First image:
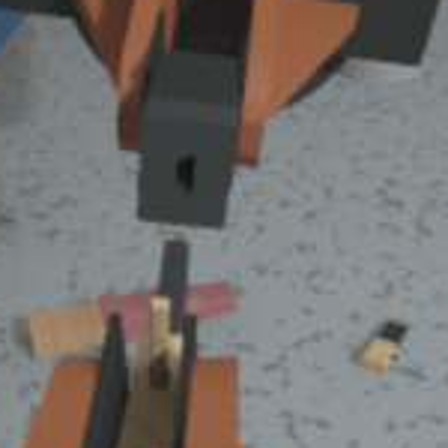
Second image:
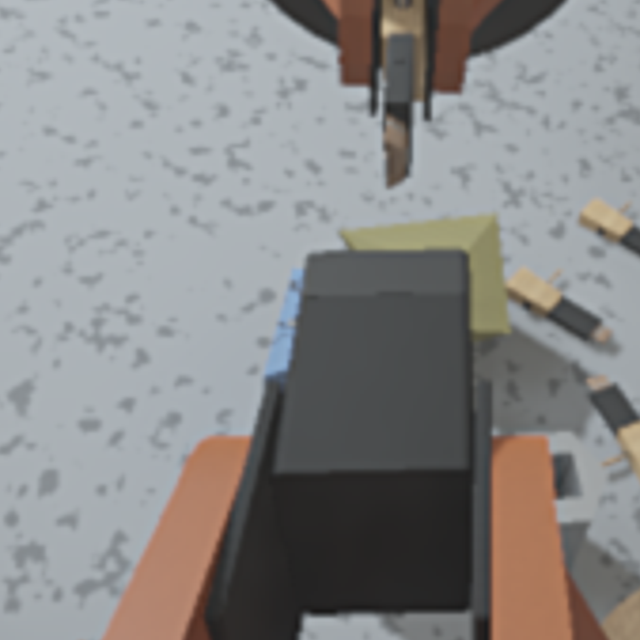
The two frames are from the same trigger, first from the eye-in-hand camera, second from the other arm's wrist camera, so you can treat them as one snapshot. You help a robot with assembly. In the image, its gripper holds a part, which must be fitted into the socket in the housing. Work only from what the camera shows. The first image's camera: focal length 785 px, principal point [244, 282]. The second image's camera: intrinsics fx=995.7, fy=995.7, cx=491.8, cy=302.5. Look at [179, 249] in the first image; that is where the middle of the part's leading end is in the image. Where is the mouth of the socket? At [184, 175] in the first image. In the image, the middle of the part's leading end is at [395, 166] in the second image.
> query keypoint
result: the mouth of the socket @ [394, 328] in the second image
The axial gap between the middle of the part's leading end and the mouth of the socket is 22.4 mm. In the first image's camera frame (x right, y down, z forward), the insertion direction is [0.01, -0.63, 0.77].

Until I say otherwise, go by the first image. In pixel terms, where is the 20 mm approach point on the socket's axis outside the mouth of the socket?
[174, 254]
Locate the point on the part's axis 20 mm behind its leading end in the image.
[165, 359]
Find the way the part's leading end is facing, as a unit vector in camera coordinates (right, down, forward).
[0.01, -0.63, 0.77]
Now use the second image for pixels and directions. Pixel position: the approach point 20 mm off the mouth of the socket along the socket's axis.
[401, 200]
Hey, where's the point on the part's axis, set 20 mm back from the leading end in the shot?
[401, 73]
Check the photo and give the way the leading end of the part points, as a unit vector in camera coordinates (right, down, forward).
[0.03, 0.67, -0.74]
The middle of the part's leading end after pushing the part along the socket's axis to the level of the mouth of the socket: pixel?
[385, 306]
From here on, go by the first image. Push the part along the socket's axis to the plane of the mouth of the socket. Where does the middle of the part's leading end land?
[189, 160]
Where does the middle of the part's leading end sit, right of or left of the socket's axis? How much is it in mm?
0.5 mm right
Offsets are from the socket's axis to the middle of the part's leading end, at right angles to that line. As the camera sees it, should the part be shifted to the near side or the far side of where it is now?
the far side
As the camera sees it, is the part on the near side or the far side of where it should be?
the near side
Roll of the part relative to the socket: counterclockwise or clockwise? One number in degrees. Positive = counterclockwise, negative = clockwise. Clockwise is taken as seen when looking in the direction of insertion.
+2
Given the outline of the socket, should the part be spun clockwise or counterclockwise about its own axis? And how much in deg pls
2° clockwise
